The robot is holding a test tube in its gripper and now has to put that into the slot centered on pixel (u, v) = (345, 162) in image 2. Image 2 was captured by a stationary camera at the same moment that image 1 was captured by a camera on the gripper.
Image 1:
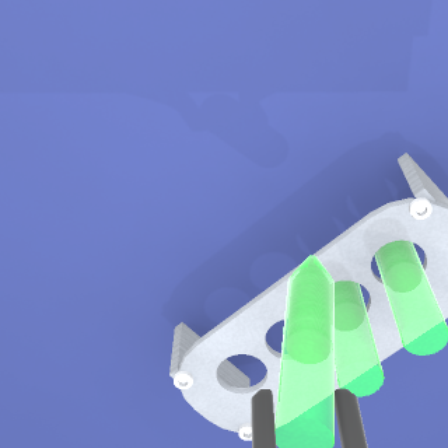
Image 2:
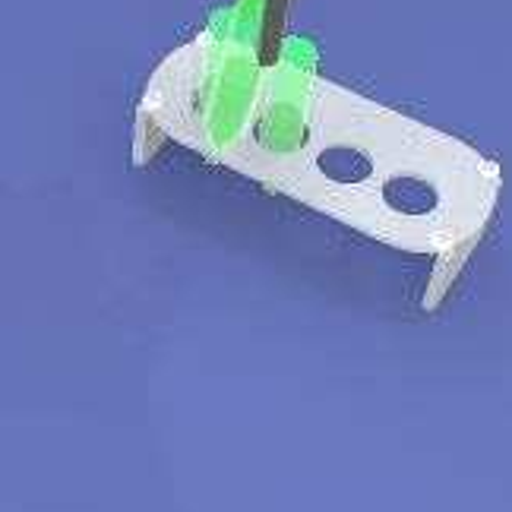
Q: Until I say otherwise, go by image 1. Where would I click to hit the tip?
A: (312, 259)

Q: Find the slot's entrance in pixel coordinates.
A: (291, 339)

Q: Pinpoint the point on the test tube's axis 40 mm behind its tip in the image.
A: (305, 401)

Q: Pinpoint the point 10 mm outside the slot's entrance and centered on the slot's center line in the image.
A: (294, 367)

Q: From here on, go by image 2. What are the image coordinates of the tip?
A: (217, 146)

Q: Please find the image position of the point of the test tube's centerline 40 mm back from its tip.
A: (253, 33)

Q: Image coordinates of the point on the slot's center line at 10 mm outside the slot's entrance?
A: (351, 133)

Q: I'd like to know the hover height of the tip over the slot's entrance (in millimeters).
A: 10.5 mm

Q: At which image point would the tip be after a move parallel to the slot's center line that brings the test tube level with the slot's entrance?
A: (213, 176)

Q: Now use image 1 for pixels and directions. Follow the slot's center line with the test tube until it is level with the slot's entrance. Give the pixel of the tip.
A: (307, 234)

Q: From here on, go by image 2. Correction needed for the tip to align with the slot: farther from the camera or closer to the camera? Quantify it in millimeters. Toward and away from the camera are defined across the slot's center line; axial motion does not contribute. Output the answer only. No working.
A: farther, 11.5 mm

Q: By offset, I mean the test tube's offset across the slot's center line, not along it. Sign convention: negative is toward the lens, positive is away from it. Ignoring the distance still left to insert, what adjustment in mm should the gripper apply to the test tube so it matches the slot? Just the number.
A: 11.5

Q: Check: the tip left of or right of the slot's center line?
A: left

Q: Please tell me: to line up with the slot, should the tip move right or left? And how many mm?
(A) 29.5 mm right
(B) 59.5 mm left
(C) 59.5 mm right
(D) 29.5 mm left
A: A

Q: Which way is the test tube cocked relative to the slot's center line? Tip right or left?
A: left

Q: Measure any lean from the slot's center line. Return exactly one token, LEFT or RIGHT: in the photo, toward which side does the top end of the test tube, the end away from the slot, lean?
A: RIGHT

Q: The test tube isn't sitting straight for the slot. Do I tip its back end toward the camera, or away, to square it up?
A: Away

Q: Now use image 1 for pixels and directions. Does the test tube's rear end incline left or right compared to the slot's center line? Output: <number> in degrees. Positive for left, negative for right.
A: 8

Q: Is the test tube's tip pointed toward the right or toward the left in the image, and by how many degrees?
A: Toward the right, 8°
